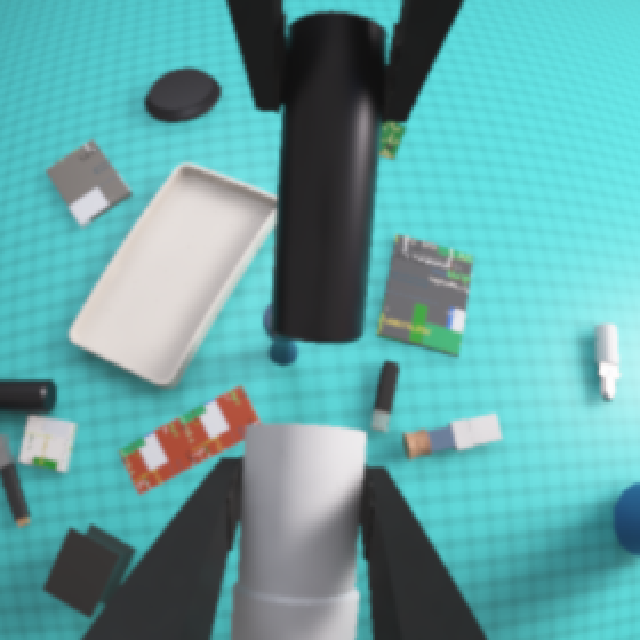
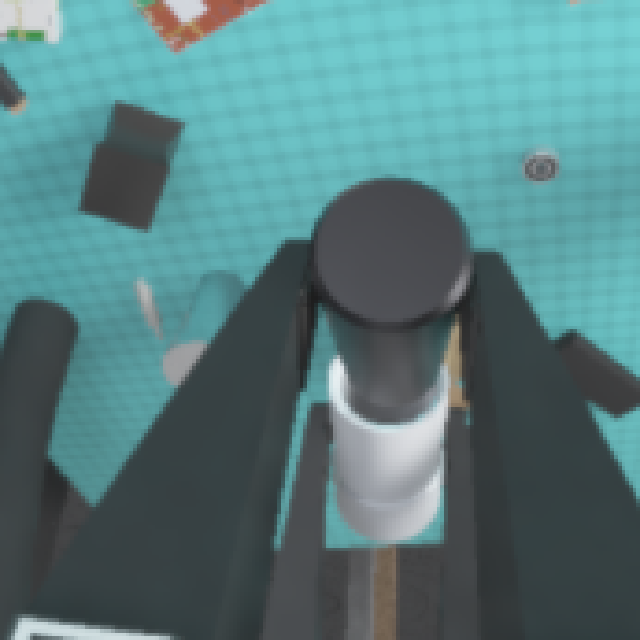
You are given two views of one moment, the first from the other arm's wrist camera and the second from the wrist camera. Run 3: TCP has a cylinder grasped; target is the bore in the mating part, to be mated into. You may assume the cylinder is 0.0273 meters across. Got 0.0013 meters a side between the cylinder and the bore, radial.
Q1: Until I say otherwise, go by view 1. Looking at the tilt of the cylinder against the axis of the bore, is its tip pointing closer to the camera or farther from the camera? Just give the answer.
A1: Farther
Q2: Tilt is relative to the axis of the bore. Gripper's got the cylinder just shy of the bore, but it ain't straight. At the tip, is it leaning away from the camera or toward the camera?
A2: Away
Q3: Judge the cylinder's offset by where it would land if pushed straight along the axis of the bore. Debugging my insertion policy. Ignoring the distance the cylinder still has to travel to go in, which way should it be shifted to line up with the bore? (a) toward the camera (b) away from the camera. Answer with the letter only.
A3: b
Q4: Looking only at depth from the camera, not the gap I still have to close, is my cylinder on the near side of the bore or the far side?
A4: It's on the near side.
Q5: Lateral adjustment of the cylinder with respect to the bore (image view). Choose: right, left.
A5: Left
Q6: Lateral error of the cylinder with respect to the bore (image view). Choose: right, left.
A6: Right
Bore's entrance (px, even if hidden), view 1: [305, 429]
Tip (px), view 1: [316, 335]
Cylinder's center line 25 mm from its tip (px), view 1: [322, 251]
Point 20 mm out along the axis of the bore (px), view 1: [309, 366]
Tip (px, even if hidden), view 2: [392, 358]
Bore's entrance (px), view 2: [388, 380]
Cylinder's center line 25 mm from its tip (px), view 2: [392, 338]
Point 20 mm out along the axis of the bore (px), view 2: [389, 341]
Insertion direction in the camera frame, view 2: [-0.02, 0.59, 0.81]
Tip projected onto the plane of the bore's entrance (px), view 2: [391, 410]
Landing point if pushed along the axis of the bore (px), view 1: [310, 427]
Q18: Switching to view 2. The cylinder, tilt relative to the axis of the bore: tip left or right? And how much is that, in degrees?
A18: 1° right
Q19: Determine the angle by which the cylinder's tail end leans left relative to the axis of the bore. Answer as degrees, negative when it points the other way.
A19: +1
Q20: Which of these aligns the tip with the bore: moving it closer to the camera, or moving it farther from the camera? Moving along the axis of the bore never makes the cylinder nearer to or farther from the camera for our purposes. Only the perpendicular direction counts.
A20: Farther
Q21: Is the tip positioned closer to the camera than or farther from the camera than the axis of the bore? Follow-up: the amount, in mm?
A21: 11.0 mm closer
